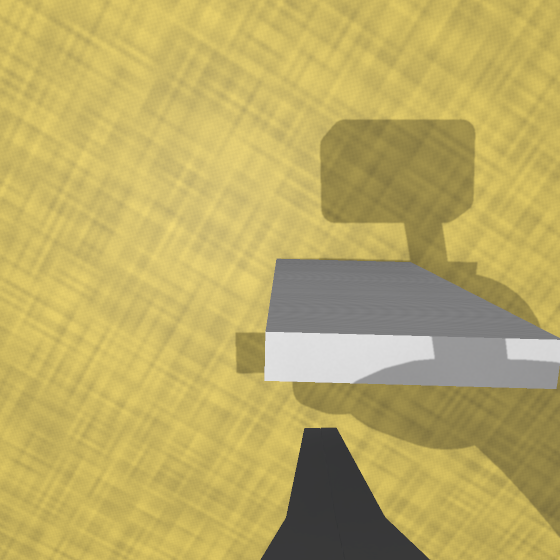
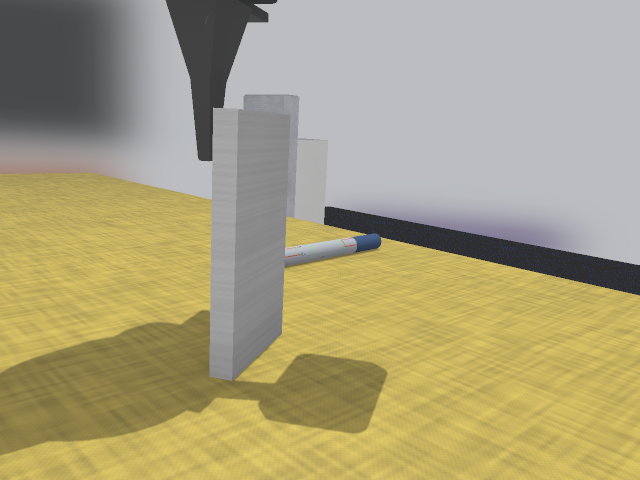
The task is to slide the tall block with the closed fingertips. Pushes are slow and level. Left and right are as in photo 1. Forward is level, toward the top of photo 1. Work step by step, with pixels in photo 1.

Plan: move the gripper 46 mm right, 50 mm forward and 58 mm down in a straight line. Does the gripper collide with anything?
Path of the gripper's tip: (320, 436) to (421, 253)
Height above the table: 101 mm to 43 mm
After 37 mm, a finger hits the tall block at (468, 385).
Answer: Yes.
